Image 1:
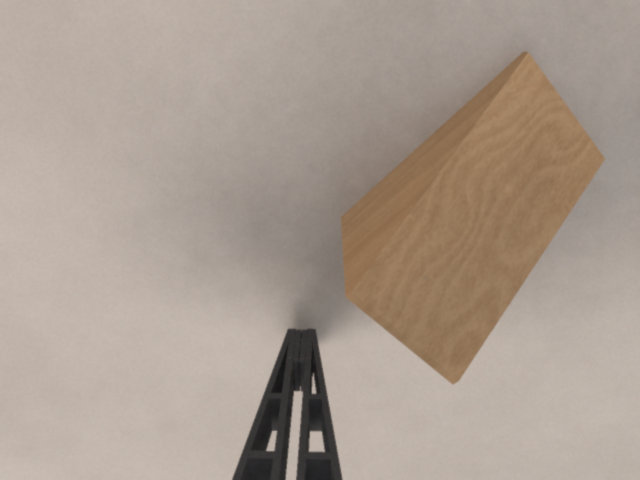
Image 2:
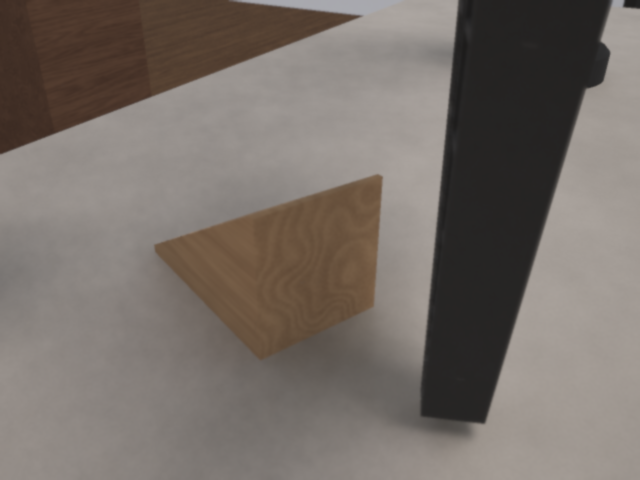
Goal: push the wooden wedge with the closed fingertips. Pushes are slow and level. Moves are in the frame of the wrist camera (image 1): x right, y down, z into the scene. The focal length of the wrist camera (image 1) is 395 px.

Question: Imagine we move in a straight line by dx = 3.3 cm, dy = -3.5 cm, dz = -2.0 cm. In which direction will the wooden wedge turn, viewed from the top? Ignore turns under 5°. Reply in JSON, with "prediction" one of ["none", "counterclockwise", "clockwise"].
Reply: {"prediction": "none"}

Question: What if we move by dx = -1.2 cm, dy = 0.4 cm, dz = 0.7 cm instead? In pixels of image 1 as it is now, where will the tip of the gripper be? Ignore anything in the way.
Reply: [272, 349]

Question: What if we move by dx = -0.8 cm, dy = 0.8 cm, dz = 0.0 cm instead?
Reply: [280, 365]
